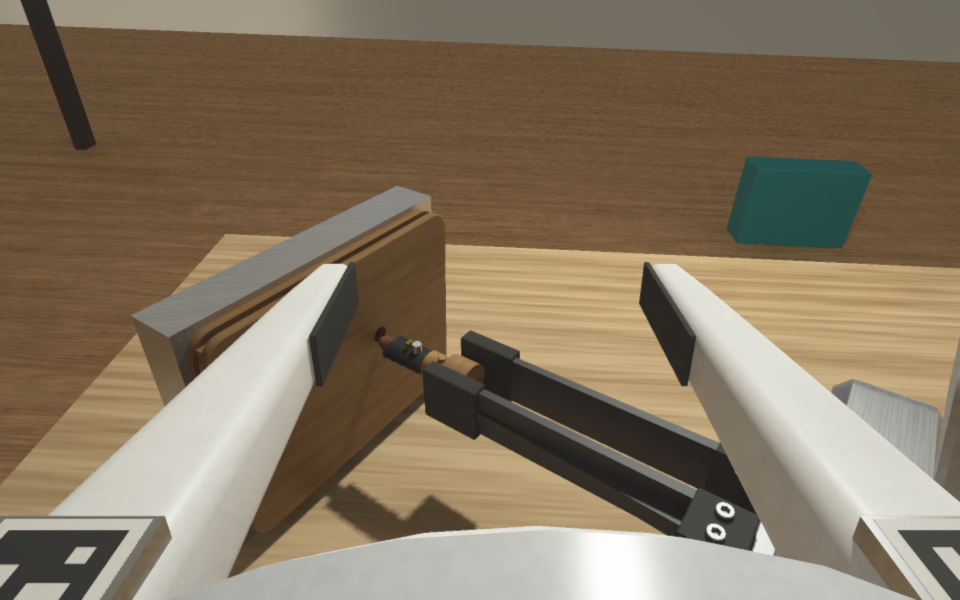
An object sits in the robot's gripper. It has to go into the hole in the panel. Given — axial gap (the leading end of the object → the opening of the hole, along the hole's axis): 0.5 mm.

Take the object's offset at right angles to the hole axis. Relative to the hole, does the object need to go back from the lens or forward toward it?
Forward toward the lens, 2.5 mm.
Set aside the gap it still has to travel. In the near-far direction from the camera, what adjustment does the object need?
Move it nearer the camera.
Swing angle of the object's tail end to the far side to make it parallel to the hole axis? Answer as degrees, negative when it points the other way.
2.2
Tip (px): (382, 341)
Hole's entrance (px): (380, 334)
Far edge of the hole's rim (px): (384, 336)
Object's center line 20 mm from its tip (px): (420, 359)
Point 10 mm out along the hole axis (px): (399, 343)
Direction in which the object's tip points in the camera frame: [-0.82, -0.32, 0.47]
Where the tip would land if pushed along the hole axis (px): (381, 340)
